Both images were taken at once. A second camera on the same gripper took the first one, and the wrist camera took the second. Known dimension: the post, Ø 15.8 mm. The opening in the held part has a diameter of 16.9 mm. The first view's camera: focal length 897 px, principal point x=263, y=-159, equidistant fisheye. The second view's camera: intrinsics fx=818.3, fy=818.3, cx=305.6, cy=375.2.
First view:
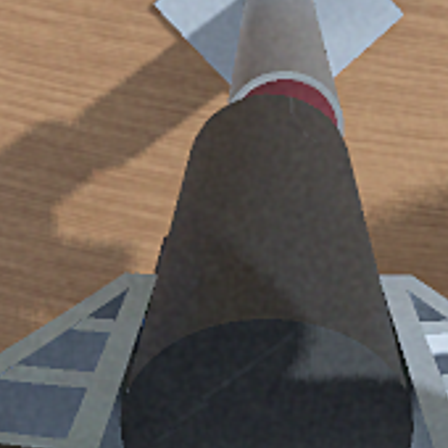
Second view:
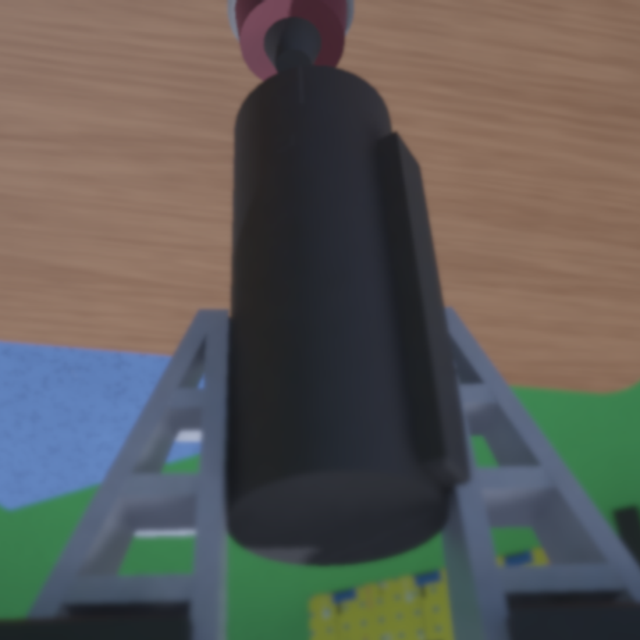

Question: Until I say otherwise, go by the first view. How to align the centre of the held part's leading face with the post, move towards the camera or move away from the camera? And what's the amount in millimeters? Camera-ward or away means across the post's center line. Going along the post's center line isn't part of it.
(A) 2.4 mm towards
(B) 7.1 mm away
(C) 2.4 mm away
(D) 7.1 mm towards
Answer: C

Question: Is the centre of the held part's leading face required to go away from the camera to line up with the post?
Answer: Yes

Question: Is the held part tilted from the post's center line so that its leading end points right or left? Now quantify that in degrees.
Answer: 0°

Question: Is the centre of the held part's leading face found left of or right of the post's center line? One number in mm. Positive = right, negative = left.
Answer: -2.1

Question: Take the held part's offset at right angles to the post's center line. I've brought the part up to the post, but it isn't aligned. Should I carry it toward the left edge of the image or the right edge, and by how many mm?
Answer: The right edge, 2.1 mm
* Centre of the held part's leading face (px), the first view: x=269, y=169
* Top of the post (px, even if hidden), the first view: x=285, y=157
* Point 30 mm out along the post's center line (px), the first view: x=289, y=253
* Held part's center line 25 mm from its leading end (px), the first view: x=268, y=258
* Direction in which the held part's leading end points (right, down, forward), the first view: [0.01, 0.00, 1.00]
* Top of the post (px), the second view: x=293, y=65
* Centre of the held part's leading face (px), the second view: x=312, y=132
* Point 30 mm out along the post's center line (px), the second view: x=300, y=227
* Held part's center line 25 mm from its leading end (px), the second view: x=322, y=281
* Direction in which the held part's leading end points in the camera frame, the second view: [-0.04, -0.82, 0.57]
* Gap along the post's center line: 10.8 mm
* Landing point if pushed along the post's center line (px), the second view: x=309, y=80
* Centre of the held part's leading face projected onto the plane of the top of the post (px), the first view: x=269, y=141
